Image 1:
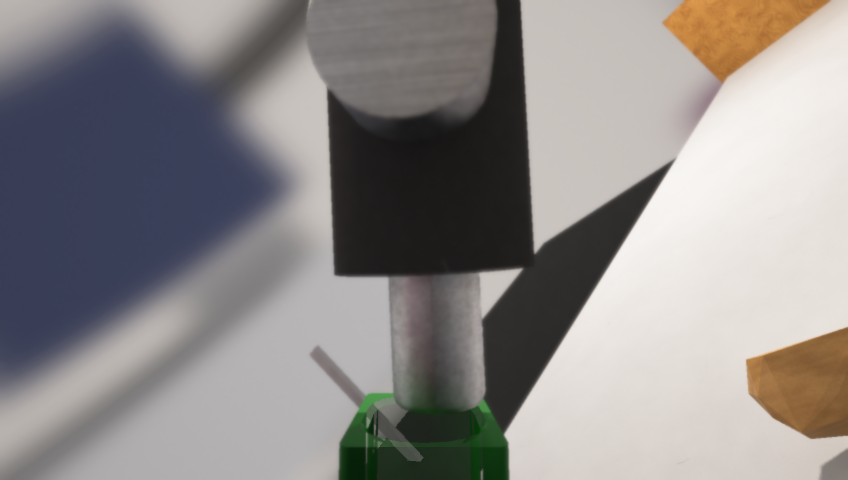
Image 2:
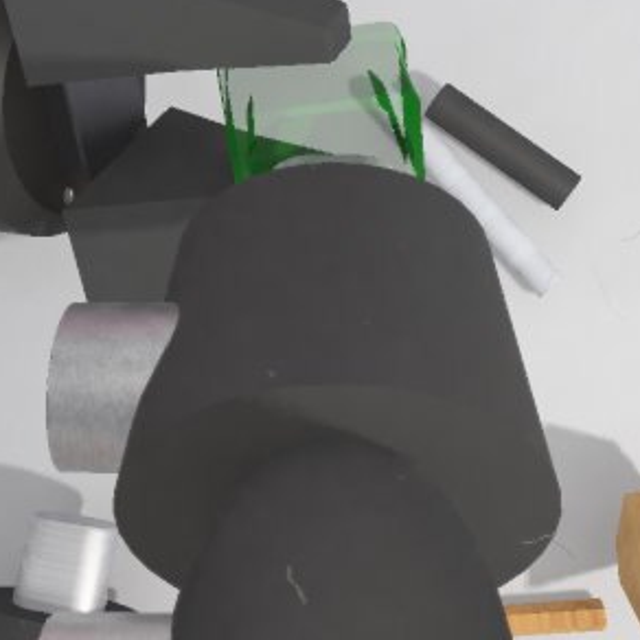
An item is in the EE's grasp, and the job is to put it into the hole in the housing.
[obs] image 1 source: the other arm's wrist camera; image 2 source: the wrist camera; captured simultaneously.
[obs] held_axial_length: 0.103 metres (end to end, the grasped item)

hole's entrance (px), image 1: (424, 414)
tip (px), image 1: (441, 389)
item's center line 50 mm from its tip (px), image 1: (427, 98)
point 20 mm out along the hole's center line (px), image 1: (424, 294)
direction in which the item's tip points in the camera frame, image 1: [0.05, 1.00, -0.03]
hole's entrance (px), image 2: (329, 165)
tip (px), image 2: (333, 192)
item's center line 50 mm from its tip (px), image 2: (335, 406)
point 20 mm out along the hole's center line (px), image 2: (343, 232)
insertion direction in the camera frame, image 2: [-0.09, -0.45, 0.89]
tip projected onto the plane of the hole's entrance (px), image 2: (330, 180)
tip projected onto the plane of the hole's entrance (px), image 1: (441, 414)

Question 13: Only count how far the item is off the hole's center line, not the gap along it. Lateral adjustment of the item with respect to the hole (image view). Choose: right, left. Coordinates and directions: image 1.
Left

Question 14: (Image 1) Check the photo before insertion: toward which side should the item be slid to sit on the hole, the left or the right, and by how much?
The left, 2.9 mm

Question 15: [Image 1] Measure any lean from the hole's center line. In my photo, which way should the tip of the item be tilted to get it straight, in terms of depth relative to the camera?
Toward the camera

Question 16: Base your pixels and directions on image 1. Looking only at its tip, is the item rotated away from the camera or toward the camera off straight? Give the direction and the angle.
Away from the camera, 5°

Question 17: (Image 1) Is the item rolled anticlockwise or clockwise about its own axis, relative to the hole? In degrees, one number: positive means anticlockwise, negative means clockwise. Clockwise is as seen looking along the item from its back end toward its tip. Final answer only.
-6

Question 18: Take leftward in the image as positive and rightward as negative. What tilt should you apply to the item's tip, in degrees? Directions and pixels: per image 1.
3°

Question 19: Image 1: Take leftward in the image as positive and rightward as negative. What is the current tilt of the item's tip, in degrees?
-3°
